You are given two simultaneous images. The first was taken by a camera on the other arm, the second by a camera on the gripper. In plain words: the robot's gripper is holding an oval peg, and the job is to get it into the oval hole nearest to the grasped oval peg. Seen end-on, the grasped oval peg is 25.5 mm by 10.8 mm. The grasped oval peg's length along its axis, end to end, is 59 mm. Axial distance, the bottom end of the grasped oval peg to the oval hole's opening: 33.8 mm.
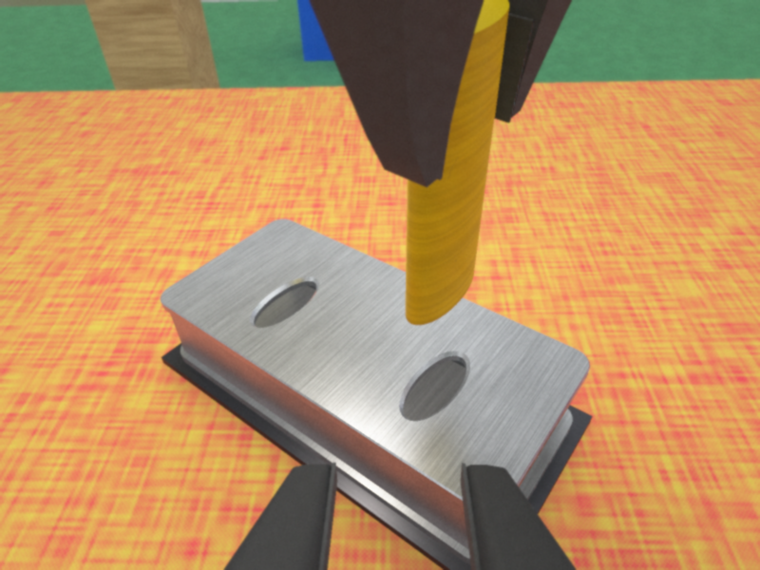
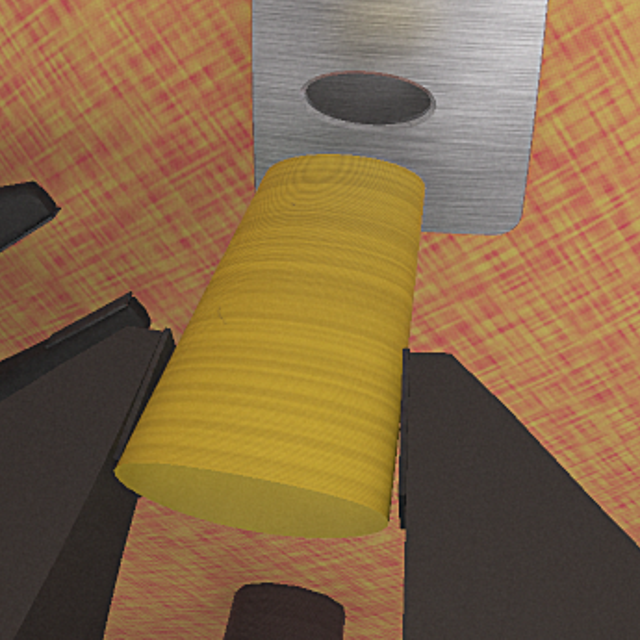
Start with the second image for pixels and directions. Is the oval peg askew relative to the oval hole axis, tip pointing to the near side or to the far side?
Near side

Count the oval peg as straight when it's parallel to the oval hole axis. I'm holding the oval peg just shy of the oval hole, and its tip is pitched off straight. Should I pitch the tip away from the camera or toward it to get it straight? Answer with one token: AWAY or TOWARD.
AWAY

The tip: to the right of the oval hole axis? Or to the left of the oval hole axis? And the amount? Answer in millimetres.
Left, 0.2 mm

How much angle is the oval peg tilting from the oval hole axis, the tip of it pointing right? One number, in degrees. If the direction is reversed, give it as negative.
1

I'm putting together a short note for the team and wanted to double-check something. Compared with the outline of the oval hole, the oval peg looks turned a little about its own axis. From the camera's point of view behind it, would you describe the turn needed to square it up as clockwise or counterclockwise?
Clockwise

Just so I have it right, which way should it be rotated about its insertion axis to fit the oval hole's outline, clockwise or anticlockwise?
Clockwise
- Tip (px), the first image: (440, 290)
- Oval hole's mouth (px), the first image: (436, 383)
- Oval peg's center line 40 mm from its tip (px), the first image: (453, 129)
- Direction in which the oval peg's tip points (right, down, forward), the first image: [0.02, 0.73, 0.68]
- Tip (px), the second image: (343, 183)
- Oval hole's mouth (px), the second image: (367, 101)
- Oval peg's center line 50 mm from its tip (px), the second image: (266, 434)
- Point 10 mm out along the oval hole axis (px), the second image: (361, 121)
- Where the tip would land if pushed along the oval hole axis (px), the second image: (365, 101)
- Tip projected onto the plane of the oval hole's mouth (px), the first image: (435, 384)

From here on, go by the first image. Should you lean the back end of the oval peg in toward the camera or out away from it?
away

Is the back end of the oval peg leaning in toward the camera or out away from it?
toward
